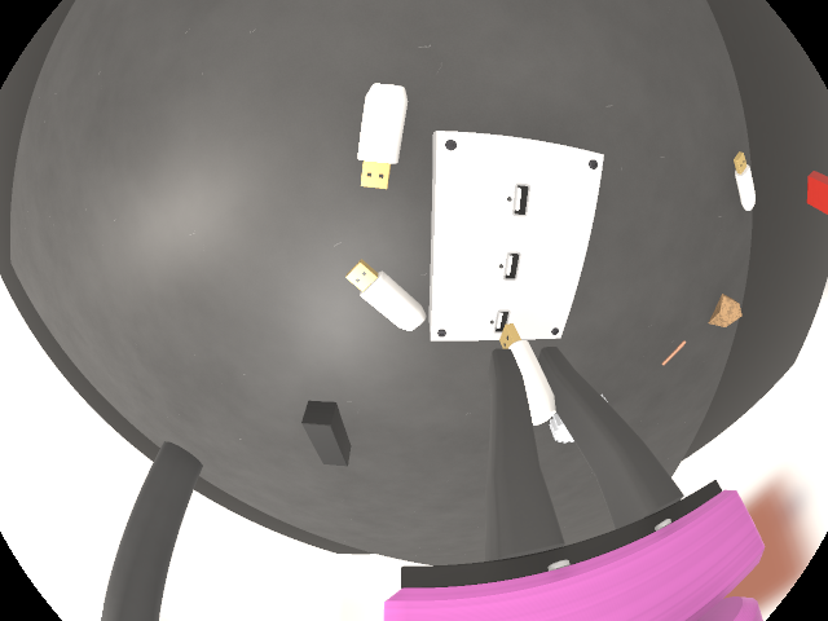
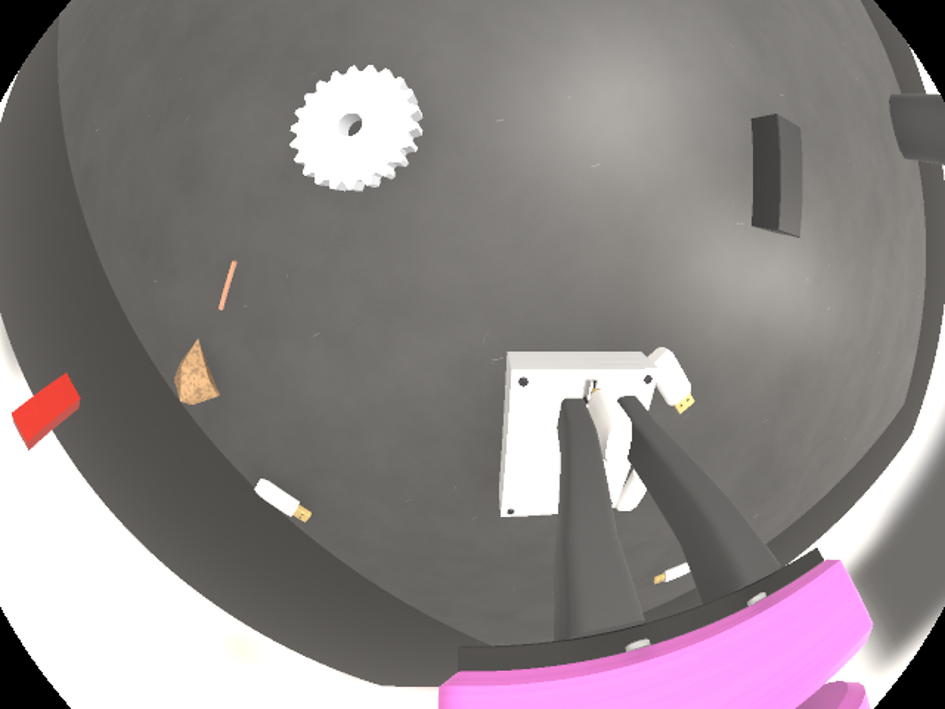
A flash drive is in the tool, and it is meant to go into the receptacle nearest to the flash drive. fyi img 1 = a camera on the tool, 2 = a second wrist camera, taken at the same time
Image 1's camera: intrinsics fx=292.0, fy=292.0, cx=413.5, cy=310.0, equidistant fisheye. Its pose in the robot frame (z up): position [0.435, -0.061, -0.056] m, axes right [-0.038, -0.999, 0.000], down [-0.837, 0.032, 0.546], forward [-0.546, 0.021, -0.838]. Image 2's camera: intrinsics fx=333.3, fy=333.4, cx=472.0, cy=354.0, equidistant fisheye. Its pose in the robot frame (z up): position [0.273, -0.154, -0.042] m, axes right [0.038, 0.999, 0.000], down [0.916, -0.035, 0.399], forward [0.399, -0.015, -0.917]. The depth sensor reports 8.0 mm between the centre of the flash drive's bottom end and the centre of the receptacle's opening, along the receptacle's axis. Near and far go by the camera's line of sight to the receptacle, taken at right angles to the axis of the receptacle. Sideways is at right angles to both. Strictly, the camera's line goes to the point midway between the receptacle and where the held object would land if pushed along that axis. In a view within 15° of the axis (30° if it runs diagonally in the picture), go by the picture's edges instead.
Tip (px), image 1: (506, 331)
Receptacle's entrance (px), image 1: (501, 321)
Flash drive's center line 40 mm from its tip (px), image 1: (538, 404)
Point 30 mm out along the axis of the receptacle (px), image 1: (518, 362)
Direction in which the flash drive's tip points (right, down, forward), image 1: [-0.18, -0.71, 0.68]
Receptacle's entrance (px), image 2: (589, 392)
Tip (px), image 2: (594, 400)
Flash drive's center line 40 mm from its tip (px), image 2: (614, 436)
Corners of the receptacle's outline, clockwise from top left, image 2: (586, 380), (596, 380), (592, 403), (582, 403)
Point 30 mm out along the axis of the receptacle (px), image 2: (611, 429)
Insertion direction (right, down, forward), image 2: [0.00, -0.40, 0.92]
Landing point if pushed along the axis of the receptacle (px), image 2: (589, 392)
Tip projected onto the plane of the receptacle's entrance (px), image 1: (502, 322)
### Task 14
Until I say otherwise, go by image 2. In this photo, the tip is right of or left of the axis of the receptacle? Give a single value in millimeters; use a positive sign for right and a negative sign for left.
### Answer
0
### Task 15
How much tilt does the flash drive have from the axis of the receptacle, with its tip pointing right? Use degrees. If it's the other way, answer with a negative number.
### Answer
0
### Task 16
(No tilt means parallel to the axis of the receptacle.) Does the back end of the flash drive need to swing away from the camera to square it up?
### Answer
Yes
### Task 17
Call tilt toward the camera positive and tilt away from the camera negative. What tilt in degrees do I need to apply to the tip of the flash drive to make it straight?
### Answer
+17°
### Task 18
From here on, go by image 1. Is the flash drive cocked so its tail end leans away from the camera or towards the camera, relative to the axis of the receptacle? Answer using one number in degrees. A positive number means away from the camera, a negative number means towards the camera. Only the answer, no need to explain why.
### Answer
+17
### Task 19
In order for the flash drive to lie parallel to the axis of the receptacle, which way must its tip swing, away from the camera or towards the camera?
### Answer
Away
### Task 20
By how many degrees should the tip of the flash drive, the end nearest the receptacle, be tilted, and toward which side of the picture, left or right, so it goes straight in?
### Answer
3° to the right
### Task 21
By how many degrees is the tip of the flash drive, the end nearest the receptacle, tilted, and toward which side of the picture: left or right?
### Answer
3° to the left
